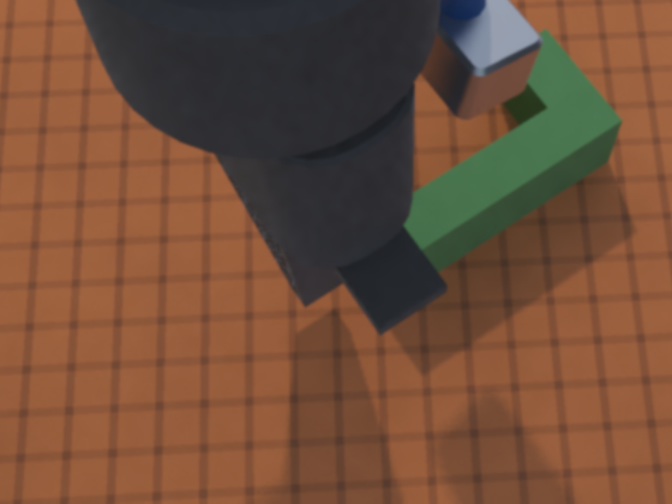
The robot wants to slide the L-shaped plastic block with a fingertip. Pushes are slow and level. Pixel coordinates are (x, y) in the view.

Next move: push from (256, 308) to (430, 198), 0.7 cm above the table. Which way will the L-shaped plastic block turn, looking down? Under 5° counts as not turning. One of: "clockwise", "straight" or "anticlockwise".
straight
